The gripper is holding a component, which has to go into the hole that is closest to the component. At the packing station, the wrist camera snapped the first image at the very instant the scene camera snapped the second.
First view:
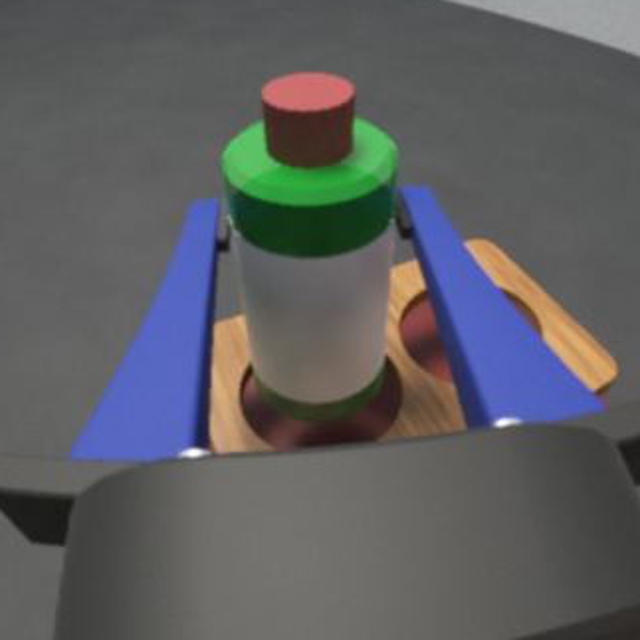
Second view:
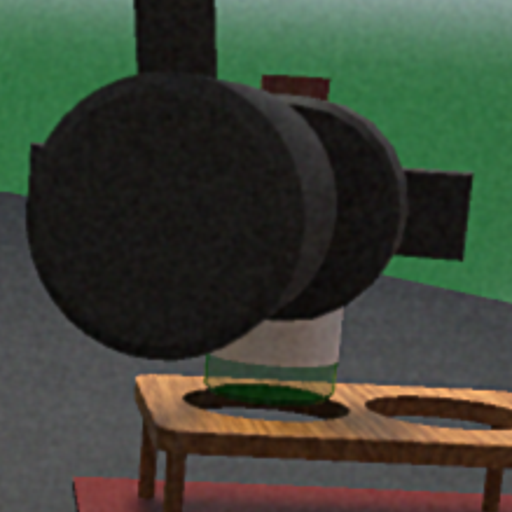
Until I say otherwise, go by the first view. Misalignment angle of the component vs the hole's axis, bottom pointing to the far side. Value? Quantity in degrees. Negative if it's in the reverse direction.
0

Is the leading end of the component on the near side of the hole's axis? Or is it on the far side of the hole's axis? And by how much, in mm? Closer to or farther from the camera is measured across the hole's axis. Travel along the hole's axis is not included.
Far side, 4 mm

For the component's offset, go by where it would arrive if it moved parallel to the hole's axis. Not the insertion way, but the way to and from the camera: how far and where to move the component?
4 mm closer to the camera

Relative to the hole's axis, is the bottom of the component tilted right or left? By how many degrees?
0 deg
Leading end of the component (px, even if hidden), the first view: (318, 373)
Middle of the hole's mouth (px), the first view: (320, 389)
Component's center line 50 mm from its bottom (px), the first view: (312, 230)
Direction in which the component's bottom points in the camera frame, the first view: [0.02, 0.85, 0.53]
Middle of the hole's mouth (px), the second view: (265, 403)
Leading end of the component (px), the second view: (268, 394)
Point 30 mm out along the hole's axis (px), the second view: (275, 291)
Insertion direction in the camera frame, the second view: [-0.06, 0.97, 0.22]
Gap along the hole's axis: 2 mm
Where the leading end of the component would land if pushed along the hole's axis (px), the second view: (267, 400)
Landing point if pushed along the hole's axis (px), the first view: (319, 377)
